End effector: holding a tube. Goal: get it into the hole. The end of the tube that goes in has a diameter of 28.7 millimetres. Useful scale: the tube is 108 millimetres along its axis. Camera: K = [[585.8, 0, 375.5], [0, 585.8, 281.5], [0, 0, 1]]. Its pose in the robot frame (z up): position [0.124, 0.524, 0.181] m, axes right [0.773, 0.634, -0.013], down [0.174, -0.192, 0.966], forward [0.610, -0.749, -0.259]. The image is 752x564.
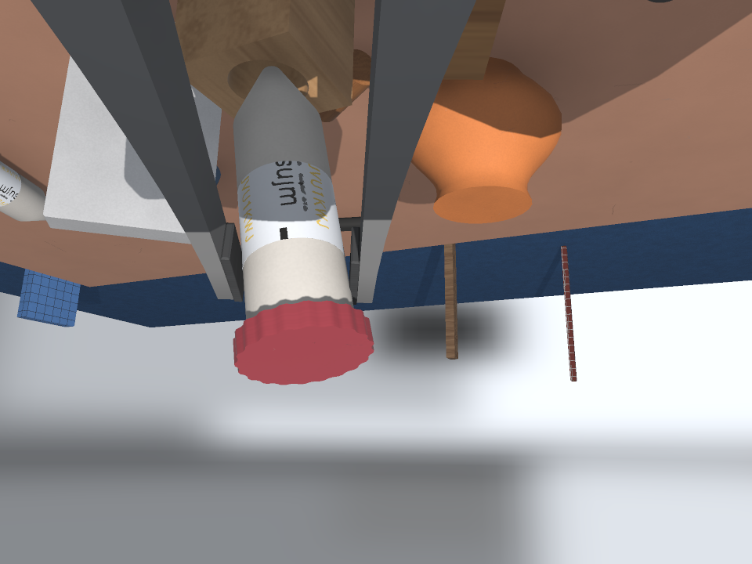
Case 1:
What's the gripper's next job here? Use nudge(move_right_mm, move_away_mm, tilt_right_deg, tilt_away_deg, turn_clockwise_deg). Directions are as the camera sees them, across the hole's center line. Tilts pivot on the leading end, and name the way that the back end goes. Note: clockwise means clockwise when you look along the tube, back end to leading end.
nudge(-0.8, 10.1, -7, 17, 0)

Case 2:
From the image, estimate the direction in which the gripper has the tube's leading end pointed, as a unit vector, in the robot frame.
[0.02, -0.32, -0.95]

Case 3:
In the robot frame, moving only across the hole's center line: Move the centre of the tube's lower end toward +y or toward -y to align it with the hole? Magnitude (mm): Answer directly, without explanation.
-y, 9 mm

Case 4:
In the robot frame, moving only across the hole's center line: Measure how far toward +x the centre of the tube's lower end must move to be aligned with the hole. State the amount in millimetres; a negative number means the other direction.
+4

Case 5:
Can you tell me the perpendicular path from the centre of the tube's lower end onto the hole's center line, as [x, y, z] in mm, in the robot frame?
[3.9, -9.3, 0.0]

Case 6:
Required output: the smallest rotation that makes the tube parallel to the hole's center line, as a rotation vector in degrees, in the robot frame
[18, 1, 0]

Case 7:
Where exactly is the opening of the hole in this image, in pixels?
(268, 85)

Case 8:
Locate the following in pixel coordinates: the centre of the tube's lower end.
(271, 74)

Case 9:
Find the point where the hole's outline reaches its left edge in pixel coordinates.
(227, 79)

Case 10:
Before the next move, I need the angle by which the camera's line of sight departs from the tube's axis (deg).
40°

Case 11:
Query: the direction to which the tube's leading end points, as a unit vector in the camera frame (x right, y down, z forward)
[-0.17, -0.85, 0.50]

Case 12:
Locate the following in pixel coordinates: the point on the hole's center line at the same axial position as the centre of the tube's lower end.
(268, 90)

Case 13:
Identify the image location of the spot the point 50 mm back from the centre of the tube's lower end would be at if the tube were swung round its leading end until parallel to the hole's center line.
(262, 208)

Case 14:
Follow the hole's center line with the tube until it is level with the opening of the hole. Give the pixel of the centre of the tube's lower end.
(272, 69)
